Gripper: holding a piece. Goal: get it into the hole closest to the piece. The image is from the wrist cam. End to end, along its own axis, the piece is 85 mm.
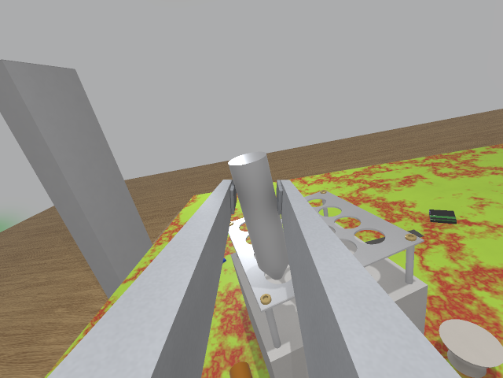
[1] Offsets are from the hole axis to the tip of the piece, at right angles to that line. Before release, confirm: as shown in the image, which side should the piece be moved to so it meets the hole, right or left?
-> Right
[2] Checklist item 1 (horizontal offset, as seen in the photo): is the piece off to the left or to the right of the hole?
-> Left
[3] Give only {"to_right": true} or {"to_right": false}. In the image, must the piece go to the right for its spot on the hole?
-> {"to_right": true}
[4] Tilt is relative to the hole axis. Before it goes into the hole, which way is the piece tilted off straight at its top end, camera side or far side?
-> Camera side
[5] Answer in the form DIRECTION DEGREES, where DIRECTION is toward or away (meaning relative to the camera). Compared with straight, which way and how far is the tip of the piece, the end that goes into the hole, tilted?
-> away 2
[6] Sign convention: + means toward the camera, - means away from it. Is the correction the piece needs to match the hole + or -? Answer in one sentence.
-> The correction is -.
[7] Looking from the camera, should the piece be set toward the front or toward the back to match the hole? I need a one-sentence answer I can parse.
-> It should be set toward the back.
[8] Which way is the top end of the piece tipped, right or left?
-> It's tipped left.
